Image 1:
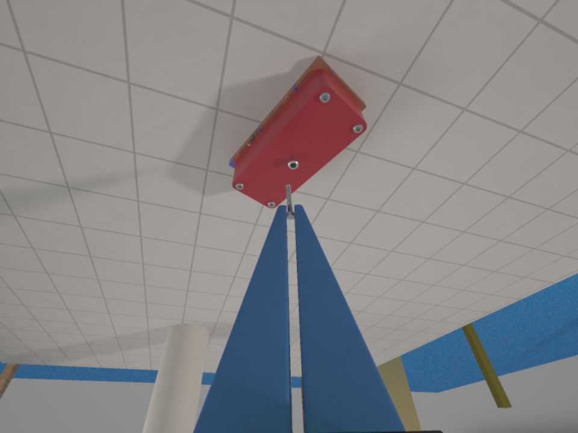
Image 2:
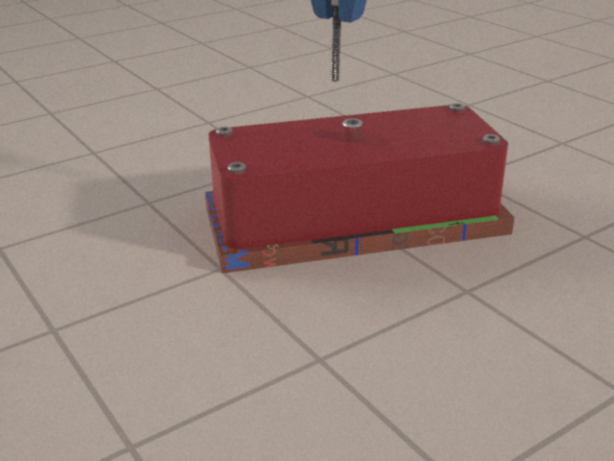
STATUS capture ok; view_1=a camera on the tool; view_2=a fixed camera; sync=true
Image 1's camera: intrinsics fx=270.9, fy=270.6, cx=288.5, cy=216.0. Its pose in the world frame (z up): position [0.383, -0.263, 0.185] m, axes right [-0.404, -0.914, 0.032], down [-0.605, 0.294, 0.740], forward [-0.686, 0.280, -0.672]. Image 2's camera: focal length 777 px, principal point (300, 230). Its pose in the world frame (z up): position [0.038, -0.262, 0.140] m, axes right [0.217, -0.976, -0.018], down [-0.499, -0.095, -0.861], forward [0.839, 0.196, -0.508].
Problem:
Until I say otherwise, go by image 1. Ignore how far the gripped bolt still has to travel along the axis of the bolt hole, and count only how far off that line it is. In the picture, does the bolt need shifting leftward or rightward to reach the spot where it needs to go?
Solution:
It needs shifting rightward.
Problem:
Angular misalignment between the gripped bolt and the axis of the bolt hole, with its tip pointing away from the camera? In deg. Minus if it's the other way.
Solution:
+1
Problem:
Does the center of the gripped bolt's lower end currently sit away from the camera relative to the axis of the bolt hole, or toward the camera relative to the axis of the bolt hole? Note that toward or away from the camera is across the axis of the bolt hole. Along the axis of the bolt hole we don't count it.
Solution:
Away
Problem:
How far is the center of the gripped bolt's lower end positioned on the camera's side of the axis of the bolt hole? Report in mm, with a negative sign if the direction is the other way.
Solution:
-4.6
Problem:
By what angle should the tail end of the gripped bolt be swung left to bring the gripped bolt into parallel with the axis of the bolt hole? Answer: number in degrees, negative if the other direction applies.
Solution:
+1
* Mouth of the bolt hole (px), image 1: (293, 165)
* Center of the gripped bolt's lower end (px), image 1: (288, 186)
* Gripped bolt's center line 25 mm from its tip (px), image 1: (290, 214)
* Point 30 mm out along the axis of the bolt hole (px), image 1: (295, 196)
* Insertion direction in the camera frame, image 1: [-0.03, -0.74, 0.67]
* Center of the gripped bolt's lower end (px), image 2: (334, 80)
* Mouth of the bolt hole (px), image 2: (352, 122)
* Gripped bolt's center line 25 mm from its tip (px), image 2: (337, 2)
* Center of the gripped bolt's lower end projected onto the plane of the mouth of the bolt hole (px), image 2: (334, 124)
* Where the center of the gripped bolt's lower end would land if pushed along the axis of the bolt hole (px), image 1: (287, 171)
